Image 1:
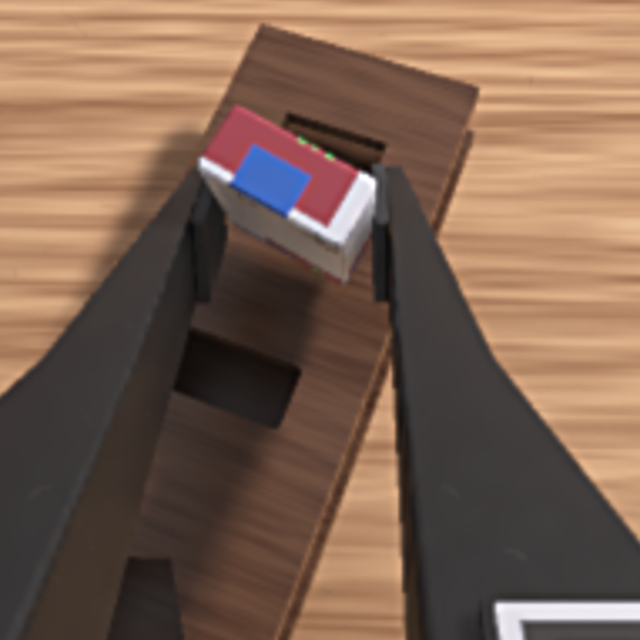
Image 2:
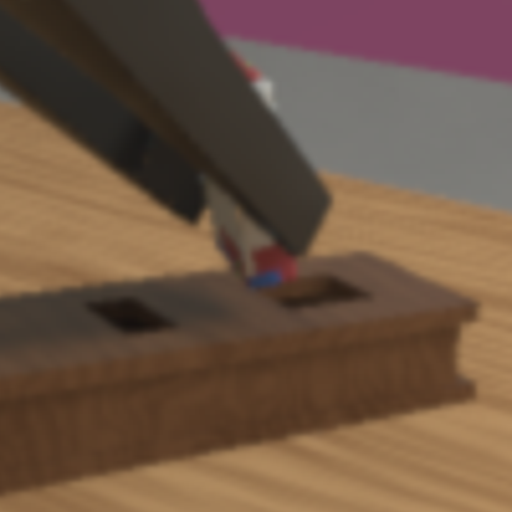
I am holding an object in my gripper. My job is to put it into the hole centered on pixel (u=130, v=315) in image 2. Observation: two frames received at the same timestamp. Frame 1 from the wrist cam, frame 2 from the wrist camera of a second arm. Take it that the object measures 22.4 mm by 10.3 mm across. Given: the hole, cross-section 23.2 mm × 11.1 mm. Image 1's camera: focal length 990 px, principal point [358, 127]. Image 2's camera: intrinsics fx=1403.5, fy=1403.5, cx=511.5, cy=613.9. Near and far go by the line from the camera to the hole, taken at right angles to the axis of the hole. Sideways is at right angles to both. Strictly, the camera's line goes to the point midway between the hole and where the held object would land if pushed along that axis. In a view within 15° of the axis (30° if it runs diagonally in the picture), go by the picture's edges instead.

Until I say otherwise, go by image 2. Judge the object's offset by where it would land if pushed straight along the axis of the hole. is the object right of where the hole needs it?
yes
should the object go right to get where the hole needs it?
no
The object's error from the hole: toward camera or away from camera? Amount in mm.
Away from camera, 6.9 mm.
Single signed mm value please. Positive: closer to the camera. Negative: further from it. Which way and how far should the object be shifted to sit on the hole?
6.9
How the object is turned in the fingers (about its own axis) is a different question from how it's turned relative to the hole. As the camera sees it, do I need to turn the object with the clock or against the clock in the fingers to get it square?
against
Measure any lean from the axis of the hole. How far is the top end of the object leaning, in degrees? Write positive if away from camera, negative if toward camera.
-11°
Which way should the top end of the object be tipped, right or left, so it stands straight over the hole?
It should be tipped right.
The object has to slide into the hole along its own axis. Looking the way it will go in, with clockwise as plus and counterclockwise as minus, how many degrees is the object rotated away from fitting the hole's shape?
+9°
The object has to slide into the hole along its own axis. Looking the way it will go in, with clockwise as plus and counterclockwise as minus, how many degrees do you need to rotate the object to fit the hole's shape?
-9°
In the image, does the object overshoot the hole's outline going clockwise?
Yes.
